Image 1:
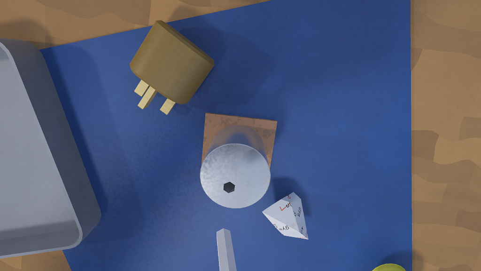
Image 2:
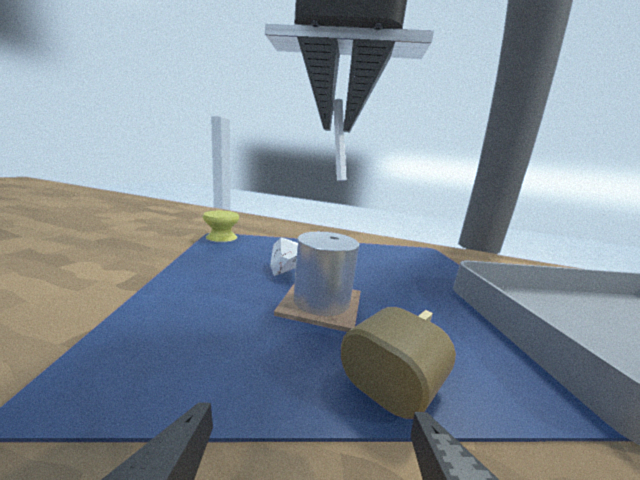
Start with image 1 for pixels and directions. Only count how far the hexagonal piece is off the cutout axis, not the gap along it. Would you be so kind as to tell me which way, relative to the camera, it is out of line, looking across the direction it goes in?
Away from the camera
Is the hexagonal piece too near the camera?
No
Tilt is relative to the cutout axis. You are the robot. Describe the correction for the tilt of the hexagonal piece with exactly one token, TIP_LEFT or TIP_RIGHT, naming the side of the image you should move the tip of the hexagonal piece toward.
TIP_RIGHT
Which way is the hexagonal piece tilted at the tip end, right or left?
Left
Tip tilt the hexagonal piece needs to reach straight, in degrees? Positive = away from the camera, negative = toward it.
+5.7°
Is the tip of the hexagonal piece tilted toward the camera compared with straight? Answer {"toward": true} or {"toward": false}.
{"toward": true}
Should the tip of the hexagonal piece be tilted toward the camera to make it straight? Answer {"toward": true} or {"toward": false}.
{"toward": false}
